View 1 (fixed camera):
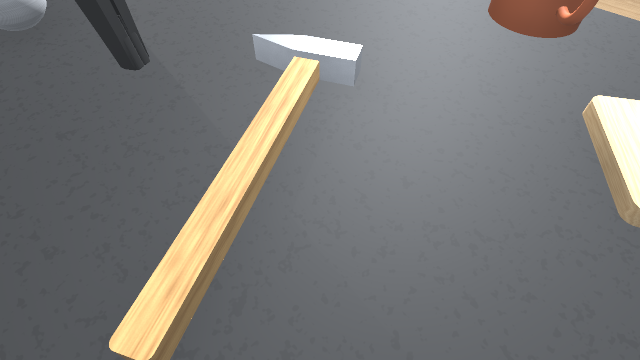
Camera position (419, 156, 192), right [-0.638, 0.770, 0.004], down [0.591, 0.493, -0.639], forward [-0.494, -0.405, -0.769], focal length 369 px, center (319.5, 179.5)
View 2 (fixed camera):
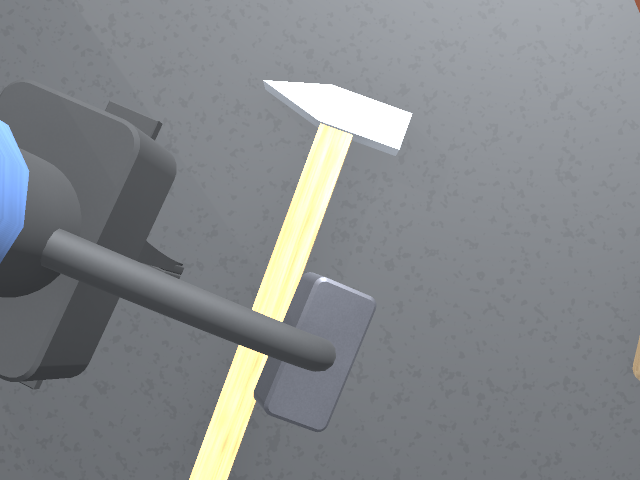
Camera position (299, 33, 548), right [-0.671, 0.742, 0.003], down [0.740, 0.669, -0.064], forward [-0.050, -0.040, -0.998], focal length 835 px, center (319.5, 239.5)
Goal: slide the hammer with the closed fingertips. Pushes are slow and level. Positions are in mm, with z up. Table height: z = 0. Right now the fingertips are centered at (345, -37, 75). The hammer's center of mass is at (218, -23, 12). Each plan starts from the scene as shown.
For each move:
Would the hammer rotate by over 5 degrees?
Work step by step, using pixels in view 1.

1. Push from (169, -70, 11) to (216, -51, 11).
Center of mass: (307, 70)
Path: (304, 30) to (285, 57)
Looking along the push, its line passes 25 mm right of the center of mass.
Pushing on the right turns it counterclockwise.
Answer: Yes.

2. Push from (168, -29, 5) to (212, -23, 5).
Center of mass: (307, 70)
Path: (338, 50) to (313, 74)
Looking along the push, its line passes 1 mm left of the center of mass.
That leaves almost no lever to turn it.
Answer: No.

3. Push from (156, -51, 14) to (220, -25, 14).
Center of mass: (307, 70)
Path: (328, 28) to (304, 67)
Looking along the push, its line passes 2 mm right of the center of mass.
That leaves almost no lever to turn it.
Answer: No.
